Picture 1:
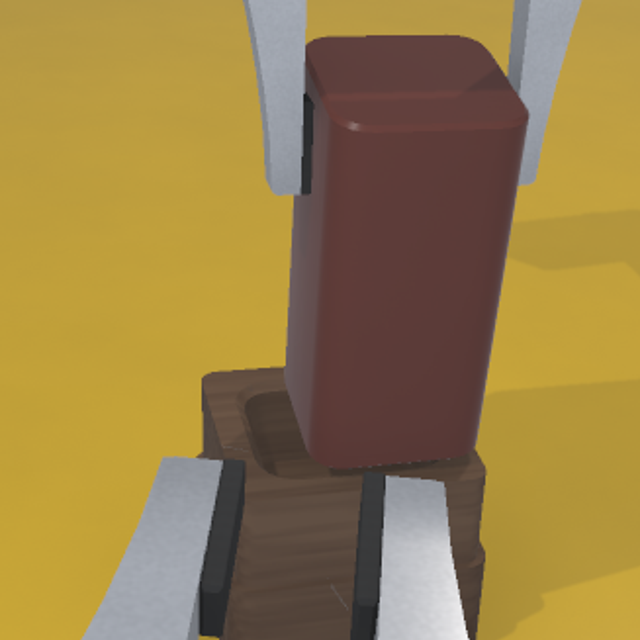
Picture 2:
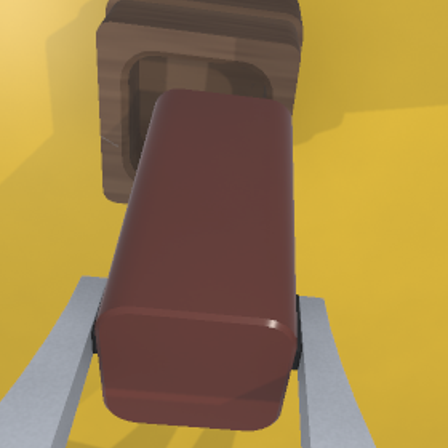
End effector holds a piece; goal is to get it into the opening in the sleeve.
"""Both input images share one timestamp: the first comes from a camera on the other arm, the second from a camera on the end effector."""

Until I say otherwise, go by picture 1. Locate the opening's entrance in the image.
(339, 422)
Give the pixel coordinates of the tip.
(379, 411)
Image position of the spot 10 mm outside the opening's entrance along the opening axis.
(340, 386)
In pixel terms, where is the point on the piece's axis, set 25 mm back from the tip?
(388, 324)
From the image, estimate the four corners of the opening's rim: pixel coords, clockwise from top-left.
(238, 387), (399, 374), (445, 461), (270, 478)
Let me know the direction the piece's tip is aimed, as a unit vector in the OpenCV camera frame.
[-0.12, 0.76, 0.64]
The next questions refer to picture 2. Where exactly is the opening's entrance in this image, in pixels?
(195, 129)
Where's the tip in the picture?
(221, 152)
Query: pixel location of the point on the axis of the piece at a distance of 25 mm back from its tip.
(215, 203)
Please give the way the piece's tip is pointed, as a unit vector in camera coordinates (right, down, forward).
[0.01, -0.72, 0.70]
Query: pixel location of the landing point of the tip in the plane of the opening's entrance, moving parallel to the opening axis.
(222, 145)
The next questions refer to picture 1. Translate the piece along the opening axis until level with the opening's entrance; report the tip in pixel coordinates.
(378, 428)
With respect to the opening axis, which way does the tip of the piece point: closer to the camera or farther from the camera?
Farther
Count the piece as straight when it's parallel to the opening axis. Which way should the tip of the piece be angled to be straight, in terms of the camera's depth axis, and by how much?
Toward the camera, 7°
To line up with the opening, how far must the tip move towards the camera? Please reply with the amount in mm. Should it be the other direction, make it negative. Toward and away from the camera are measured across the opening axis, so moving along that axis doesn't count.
-1.7
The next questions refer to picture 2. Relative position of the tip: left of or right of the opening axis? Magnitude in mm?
8.9 mm right
